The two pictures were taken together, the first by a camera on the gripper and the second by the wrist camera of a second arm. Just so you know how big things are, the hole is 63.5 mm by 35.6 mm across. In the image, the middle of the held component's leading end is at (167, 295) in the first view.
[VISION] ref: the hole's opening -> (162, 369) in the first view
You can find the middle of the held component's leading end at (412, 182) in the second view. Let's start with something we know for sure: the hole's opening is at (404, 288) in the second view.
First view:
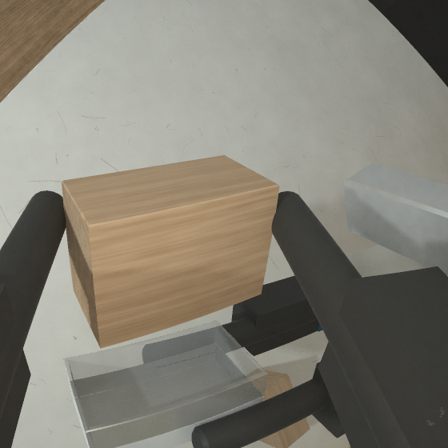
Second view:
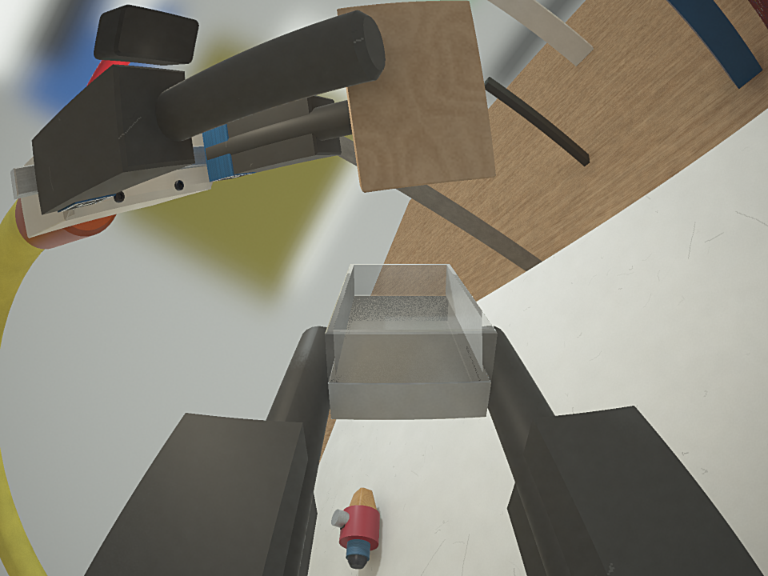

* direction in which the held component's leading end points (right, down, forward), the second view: [0.13, 0.95, 0.28]
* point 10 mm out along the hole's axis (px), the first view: (161, 350)
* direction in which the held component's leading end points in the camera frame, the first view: [-0.02, 0.94, 0.34]
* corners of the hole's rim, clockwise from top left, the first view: (68, 359), (215, 322), (261, 371), (89, 427)
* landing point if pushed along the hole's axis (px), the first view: (169, 364)
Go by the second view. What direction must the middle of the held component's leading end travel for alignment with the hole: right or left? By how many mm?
left, 2 mm
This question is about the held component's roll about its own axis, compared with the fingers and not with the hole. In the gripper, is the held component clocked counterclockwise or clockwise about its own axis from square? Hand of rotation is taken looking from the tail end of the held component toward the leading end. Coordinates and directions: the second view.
counterclockwise
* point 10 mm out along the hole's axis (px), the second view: (405, 256)
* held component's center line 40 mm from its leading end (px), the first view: (171, 185)
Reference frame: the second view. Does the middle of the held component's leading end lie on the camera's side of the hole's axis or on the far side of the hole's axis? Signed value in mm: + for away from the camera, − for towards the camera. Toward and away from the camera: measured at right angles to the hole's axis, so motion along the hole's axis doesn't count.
-3
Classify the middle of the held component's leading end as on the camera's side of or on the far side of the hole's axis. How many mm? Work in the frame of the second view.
camera's side, 3 mm
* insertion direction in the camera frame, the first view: [0.03, 0.97, 0.22]
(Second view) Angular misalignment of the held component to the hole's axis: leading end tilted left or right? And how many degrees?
right, 8°
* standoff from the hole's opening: 32 mm
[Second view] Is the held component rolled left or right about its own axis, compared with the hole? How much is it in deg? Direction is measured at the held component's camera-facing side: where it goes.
right, 4°
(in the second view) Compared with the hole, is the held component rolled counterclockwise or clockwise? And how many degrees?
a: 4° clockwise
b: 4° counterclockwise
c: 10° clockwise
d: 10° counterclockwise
b
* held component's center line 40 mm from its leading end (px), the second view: (392, 45)
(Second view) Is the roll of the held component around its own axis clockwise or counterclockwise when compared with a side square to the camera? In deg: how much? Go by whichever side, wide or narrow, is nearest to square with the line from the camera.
counterclockwise, 8°
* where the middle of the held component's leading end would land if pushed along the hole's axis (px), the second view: (410, 292)
